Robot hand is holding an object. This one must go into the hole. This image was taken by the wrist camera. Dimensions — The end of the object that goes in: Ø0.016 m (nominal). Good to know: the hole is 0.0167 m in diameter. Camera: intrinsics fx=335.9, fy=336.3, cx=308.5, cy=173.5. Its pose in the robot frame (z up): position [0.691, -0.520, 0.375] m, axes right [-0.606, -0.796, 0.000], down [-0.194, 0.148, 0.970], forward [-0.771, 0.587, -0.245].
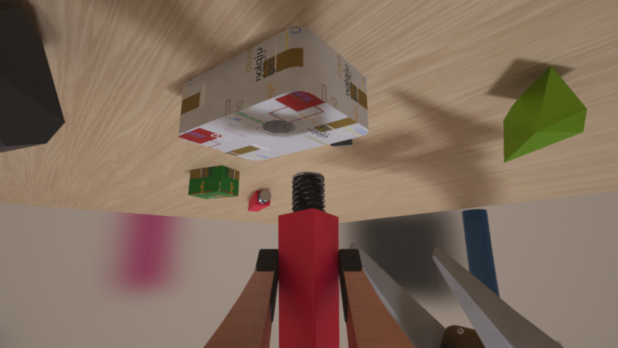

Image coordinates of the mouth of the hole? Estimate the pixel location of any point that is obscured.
x=279, y=127

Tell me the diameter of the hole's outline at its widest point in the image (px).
34 px

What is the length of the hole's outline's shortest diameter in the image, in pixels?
13 px

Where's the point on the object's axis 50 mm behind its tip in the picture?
x=309, y=287

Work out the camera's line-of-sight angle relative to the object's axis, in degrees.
69.3°

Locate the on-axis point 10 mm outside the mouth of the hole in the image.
x=278, y=146

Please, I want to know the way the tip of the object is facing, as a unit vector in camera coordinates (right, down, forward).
[-0.01, -0.93, 0.36]

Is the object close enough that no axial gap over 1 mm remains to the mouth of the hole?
No

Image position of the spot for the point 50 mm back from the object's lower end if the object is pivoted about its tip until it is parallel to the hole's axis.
x=308, y=287

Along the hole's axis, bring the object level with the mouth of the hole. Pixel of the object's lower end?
x=308, y=127

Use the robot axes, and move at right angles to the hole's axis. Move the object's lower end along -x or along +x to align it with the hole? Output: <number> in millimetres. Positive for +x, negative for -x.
9

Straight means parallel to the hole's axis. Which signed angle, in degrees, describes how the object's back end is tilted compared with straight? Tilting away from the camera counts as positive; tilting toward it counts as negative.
-7.1°

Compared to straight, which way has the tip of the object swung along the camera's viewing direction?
Away from the camera

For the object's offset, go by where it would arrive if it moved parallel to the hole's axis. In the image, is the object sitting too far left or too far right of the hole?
Right

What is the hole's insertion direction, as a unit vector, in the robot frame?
[0.00, 0.00, -1.00]

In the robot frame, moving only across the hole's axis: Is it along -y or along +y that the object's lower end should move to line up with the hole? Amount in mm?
+y, 11 mm

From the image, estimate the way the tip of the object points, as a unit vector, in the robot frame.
[-0.09, 0.08, -0.99]
